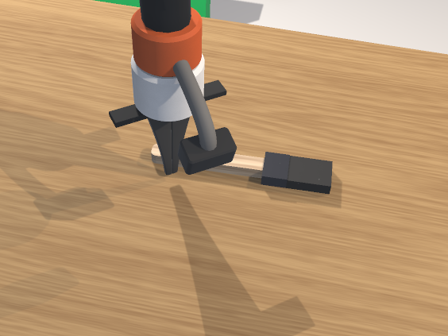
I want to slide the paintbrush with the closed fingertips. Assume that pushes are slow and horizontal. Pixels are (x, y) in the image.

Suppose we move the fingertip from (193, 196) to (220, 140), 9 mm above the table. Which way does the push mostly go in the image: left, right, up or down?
up

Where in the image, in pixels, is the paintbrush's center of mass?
(254, 166)

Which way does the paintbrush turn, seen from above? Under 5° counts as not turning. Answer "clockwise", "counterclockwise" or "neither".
clockwise
